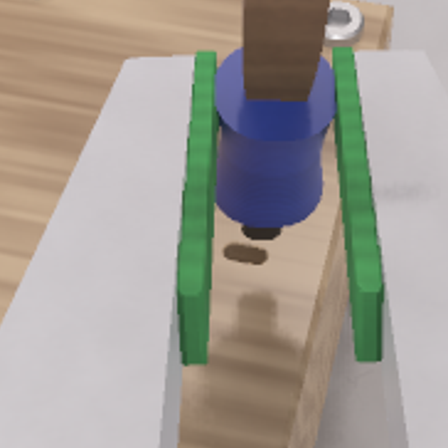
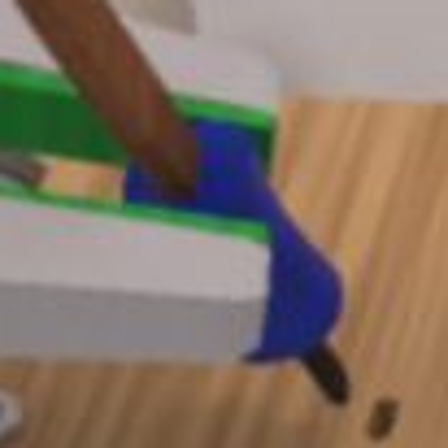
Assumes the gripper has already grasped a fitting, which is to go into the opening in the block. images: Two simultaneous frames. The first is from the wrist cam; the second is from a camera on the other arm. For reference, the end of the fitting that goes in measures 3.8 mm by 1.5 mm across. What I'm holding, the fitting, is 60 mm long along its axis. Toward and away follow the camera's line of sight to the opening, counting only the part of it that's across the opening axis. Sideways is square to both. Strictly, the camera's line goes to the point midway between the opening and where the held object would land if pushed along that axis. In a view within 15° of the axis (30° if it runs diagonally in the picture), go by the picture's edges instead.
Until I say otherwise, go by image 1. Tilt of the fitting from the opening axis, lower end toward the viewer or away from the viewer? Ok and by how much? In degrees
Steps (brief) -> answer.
If it were straight, the fitting would be seen about 35° from end-on
It's seen about 27° from end-on
Its tail end leans 35 - 27 = 8° toward the viewer, so its lower end points away from the viewer
So: 8° away

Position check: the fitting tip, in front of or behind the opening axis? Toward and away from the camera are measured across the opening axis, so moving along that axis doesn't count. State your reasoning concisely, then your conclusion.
Image 1: lower end at [261, 234], opening at [245, 253]
Image 2: lower end at [342, 391], opening at [381, 418]
Let g be the gap along the axis, d the offset away from image 1's camera, and s the offset to the right in image 1
s ≈ 1.5 mm
In image 1 it looks 1.8 mm out along the axis: 0.57 g + 0.82 d - 0.01 s = 1.8
In image 2 it looks 3.0 mm out along the axis: 0.67 g - 0.22 d - 0.71 s = 3.0
Solving: g = 5.5 mm, d = -1.6 mm
So: in front

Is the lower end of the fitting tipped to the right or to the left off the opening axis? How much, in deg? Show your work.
Lower end at [261, 234]
30 mm back along its center line: [279, 57]
If it were straight, that would be at [262, 12]
The difference has a component of 17.1 px to the right
At about 12.82 px/mm, that's 17.1 / 12.82 = 1.3 mm
Its tail end leans asin(1.3 / 30) = 2° that way, so its lower end points to the left
So: 2° left

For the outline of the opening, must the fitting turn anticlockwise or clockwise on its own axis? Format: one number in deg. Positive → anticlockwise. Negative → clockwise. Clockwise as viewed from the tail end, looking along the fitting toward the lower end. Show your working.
Across its lower end, its midline runs from [246, 234] to [276, 234]
Matched to the opening, that would run from [246, 231] to [275, 237]
So it's rolled about 13° anticlockwise
So: -13
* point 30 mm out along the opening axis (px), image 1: [243, 44]
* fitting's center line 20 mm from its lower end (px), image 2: [222, 226]
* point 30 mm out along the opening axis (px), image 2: [269, 144]
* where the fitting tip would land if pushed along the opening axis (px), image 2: [361, 435]
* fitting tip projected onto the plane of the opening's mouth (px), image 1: [261, 267]
